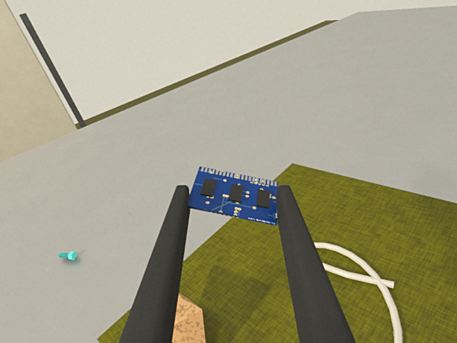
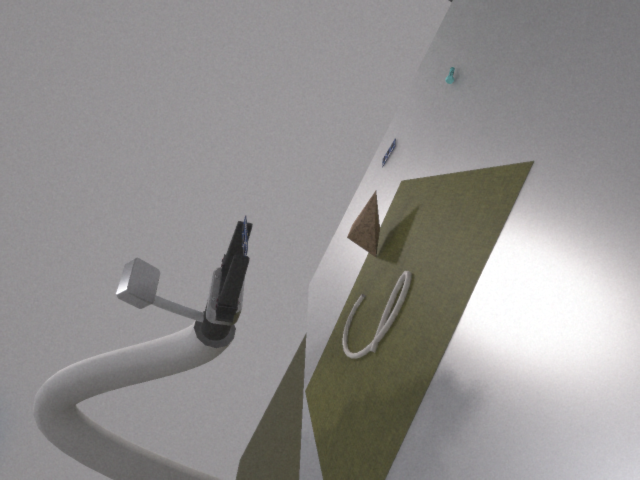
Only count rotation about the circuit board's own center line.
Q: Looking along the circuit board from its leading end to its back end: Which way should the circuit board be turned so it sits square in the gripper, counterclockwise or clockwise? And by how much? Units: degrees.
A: 8° clockwise
